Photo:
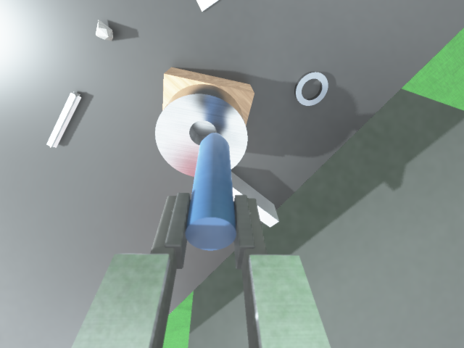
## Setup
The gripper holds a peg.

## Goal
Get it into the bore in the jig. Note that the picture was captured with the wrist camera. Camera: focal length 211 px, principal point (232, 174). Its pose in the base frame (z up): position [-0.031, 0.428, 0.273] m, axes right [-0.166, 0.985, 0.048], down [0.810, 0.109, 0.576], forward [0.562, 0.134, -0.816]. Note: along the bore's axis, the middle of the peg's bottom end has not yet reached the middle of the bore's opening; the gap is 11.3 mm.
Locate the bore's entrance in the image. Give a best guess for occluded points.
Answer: (203, 133)

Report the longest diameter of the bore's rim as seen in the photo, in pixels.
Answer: 28 px

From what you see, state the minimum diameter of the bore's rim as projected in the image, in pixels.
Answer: 25 px

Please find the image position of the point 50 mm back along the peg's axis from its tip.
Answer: (213, 175)

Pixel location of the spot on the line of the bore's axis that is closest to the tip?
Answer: (202, 139)

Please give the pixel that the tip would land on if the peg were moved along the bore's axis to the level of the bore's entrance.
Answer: (215, 135)

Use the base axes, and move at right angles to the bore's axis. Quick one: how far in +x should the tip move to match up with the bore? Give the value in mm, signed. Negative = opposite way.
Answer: 0.2

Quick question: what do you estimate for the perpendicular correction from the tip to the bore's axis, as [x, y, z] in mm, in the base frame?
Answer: [0.2, -10.6, 0.0]

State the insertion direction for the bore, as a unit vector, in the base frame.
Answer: [0.00, 0.00, -1.00]

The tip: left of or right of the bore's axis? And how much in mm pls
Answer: Right, 10.6 mm

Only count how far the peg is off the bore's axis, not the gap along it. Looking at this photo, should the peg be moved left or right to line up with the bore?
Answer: It should be moved left.
